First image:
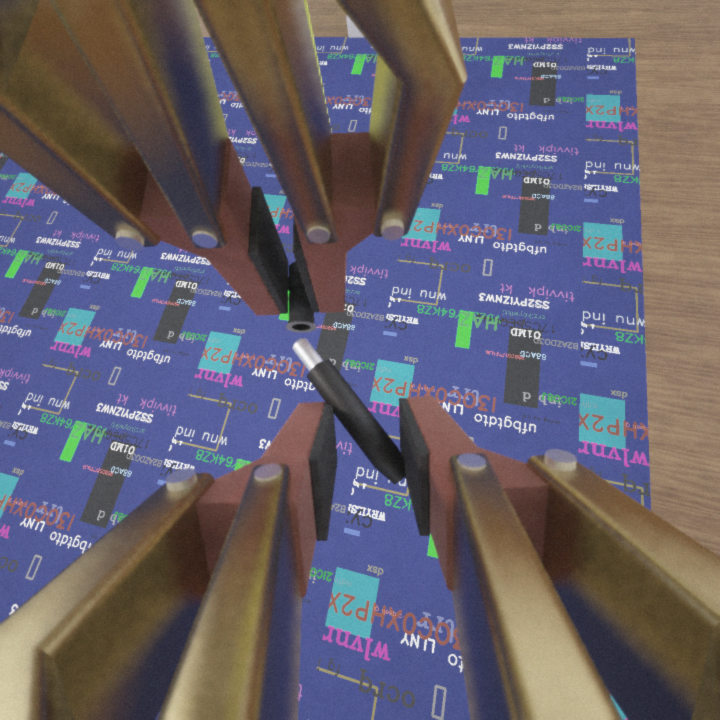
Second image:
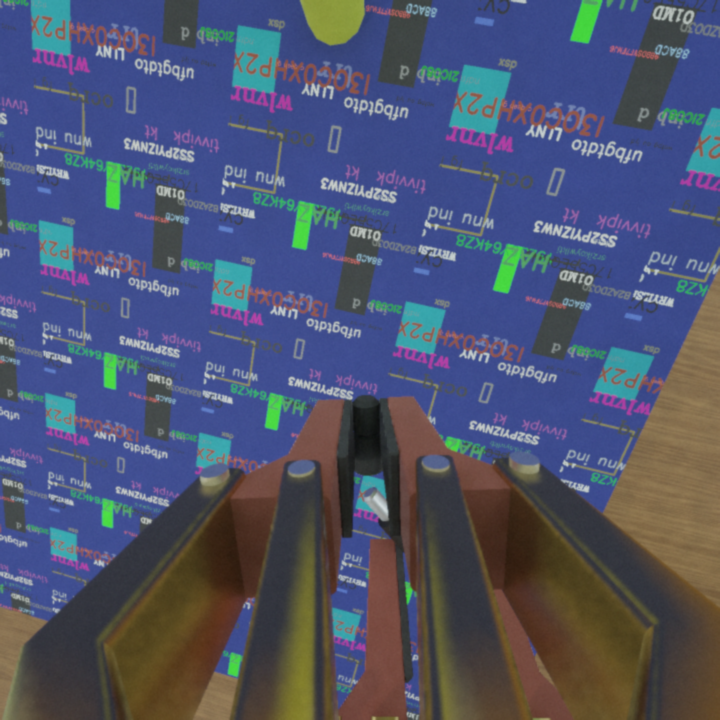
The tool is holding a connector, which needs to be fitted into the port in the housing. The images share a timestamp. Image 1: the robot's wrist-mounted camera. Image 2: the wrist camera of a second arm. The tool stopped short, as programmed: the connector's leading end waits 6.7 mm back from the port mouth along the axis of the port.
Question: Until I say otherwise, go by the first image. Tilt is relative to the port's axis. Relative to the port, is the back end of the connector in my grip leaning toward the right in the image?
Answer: Yes

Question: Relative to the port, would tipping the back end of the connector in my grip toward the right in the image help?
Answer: No
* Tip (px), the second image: (368, 492)
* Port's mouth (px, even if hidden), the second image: (368, 466)
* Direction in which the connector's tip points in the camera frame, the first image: [-0.61, -0.76, 0.20]
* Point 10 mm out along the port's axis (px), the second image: (369, 493)
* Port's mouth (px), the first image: (301, 327)
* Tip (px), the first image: (298, 342)
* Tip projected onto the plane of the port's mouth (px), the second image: (367, 473)

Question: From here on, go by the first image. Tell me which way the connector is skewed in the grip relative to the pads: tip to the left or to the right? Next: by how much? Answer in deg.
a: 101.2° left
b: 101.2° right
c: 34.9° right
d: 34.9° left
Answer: d
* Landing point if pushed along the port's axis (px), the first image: (298, 322)
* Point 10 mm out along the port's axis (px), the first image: (301, 355)
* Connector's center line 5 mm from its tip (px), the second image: (378, 502)
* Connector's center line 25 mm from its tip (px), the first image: (345, 404)

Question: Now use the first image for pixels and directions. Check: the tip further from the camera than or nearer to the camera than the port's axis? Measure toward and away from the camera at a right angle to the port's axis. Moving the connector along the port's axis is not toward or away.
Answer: Nearer

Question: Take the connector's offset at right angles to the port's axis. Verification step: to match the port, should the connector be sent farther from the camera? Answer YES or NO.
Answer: YES

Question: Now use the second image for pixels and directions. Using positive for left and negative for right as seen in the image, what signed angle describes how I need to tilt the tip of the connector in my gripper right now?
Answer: -35.0°
